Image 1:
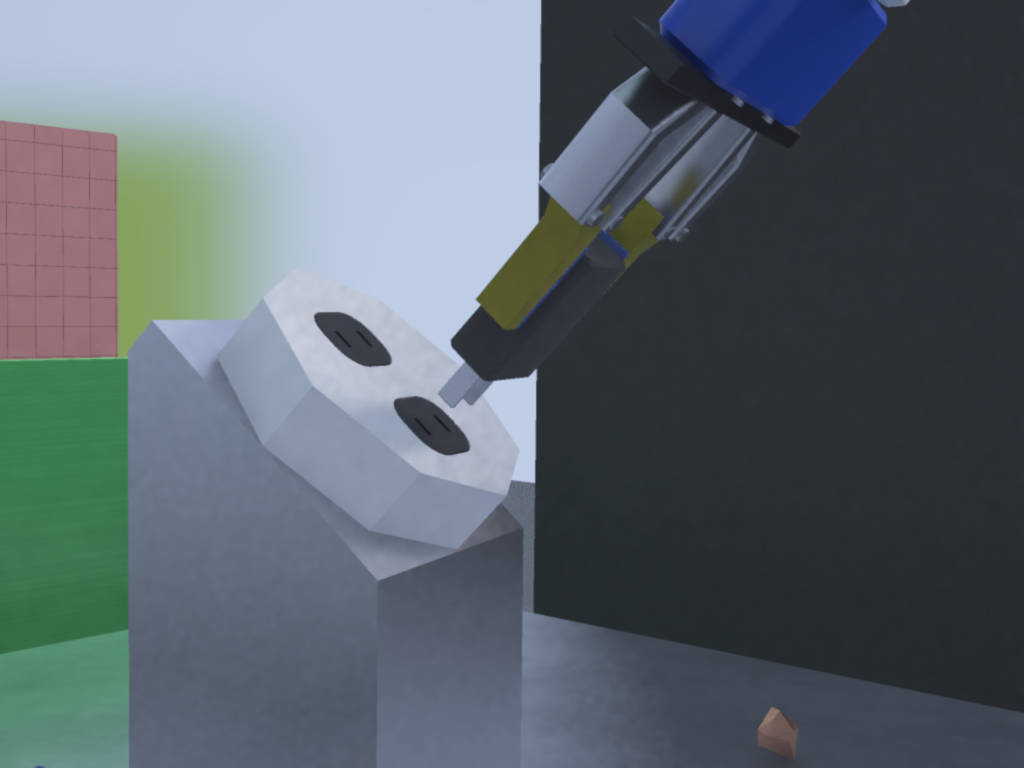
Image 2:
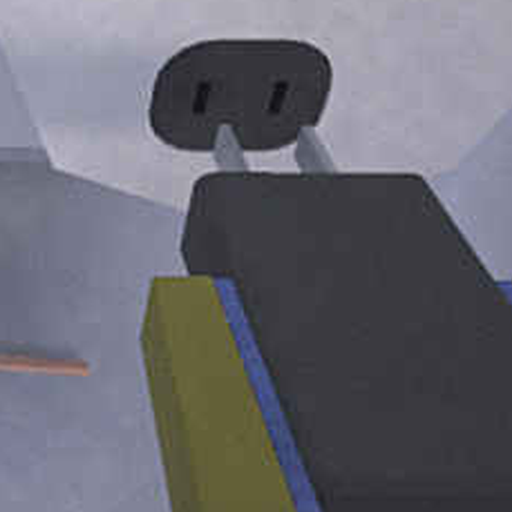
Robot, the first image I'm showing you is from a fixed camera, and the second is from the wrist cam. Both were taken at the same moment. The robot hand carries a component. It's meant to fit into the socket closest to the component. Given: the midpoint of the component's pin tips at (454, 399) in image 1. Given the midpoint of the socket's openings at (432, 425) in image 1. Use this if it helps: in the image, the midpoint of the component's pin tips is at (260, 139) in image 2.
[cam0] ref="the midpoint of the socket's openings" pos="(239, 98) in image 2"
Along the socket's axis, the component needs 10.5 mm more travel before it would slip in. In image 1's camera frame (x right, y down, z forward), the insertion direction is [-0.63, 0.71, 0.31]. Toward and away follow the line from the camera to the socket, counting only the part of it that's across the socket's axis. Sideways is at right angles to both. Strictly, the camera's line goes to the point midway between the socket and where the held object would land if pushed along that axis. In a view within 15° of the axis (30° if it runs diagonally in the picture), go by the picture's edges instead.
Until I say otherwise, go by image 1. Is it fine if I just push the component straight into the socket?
Yes. It's lined up and straight, so push it straight in.
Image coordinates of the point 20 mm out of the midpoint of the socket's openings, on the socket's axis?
(475, 377)
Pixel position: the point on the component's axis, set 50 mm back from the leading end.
(564, 274)
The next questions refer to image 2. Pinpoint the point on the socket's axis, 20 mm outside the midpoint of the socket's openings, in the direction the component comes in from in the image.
(281, 181)
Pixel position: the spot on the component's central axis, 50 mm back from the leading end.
(407, 432)
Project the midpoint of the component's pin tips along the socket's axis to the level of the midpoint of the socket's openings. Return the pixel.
(239, 98)
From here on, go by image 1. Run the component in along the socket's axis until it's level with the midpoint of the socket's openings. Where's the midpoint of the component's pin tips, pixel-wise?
(432, 425)
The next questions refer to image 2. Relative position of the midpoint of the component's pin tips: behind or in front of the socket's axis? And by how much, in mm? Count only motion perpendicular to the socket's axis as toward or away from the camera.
0.0 mm
